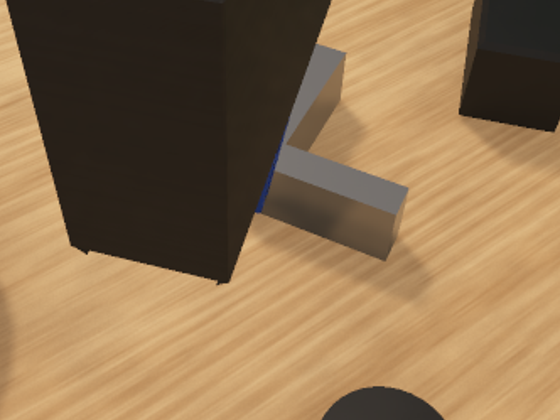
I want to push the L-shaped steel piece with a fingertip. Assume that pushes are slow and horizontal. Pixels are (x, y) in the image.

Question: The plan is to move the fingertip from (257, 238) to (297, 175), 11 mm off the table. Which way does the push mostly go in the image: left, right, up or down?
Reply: up

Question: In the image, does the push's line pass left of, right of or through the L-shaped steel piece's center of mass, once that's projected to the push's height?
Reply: Through it

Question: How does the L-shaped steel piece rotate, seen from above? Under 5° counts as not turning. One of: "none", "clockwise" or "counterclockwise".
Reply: none
